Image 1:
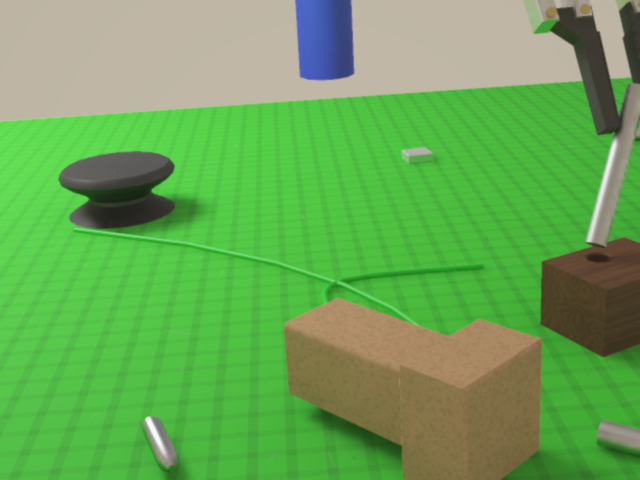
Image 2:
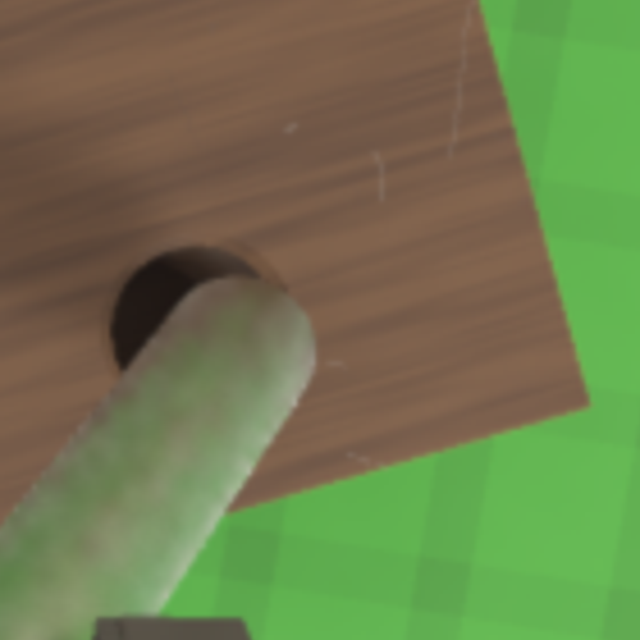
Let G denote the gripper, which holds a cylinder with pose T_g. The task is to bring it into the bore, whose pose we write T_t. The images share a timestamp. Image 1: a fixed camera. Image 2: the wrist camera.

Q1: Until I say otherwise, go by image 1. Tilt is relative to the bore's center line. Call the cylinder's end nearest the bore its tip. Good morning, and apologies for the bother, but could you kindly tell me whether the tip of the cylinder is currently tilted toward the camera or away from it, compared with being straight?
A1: Toward
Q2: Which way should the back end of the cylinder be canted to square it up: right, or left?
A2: It should be canted left.
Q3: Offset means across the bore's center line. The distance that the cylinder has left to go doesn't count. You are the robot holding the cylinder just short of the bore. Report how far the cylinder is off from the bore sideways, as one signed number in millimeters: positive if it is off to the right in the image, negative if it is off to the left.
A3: -1.8 mm
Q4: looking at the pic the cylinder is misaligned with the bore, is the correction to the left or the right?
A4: to the right
